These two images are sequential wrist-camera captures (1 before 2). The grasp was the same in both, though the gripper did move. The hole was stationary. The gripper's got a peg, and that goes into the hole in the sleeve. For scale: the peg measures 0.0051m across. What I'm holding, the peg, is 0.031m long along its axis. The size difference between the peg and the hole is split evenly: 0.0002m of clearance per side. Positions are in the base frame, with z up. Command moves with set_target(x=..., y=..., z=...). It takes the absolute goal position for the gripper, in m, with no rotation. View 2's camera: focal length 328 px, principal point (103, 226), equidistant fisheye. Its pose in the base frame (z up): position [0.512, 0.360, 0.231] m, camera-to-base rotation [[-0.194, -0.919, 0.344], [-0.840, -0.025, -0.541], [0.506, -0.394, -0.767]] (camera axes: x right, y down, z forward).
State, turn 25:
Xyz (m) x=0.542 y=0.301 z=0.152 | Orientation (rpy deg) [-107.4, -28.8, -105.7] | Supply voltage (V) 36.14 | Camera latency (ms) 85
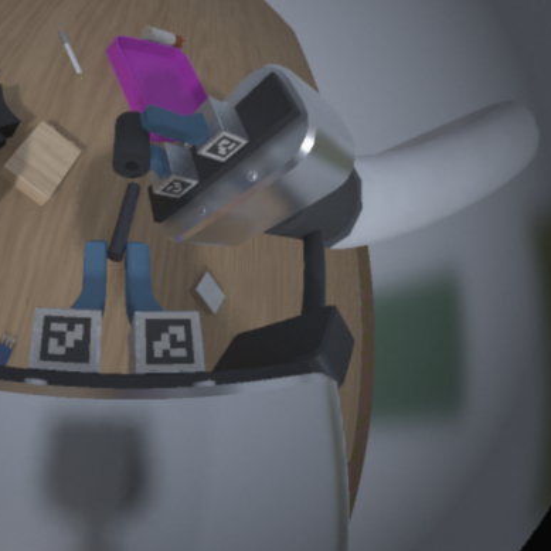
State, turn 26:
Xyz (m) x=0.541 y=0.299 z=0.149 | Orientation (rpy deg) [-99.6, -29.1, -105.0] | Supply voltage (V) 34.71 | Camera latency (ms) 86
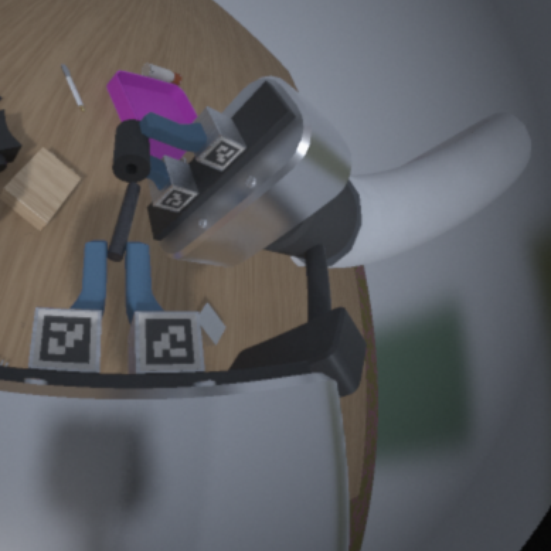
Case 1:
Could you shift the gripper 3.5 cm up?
set_target(x=0.541, y=0.299, z=0.184)
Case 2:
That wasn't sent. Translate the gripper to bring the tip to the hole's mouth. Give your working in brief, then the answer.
Now at x=0.541 y=0.299 z=0.149
Move by x=0.010 y=-0.003 z=-0.002
x: 0.541 + 0.010 = 0.551
y: 0.299 - 0.003 = 0.296
z: 0.149 - 0.002 = 0.147
Answer: set_target(x=0.551, y=0.296, z=0.147)
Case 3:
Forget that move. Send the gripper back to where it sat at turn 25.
set_target(x=0.542, y=0.301, z=0.152)
